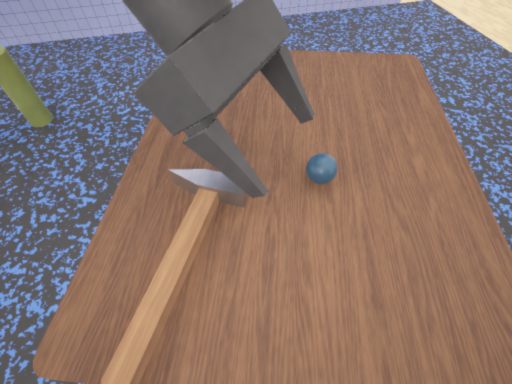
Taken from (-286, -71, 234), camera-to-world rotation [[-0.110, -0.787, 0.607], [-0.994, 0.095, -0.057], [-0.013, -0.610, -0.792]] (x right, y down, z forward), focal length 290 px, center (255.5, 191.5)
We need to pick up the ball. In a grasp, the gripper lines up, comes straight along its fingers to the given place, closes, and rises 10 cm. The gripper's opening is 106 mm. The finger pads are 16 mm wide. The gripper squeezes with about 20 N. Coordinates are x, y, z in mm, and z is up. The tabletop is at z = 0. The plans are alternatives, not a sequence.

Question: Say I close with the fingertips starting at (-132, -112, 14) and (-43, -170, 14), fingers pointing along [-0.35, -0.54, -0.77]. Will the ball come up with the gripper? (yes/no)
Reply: no

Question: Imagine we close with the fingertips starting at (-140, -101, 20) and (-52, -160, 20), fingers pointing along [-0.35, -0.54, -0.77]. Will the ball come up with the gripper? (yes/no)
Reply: no

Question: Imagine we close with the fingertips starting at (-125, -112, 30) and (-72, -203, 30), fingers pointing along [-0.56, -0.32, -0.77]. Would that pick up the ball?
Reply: No

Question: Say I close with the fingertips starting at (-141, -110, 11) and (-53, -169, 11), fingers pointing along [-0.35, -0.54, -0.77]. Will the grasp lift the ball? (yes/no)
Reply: no

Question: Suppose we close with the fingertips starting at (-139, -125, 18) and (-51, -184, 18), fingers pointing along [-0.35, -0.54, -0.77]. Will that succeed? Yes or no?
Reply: Yes

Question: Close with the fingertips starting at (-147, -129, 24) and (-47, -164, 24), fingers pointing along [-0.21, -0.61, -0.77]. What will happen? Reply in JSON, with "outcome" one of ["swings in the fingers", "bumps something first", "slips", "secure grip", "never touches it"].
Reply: {"outcome": "slips"}

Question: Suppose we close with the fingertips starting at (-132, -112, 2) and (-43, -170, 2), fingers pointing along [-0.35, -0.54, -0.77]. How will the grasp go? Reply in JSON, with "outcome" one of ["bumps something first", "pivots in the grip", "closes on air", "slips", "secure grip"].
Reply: {"outcome": "bumps something first"}
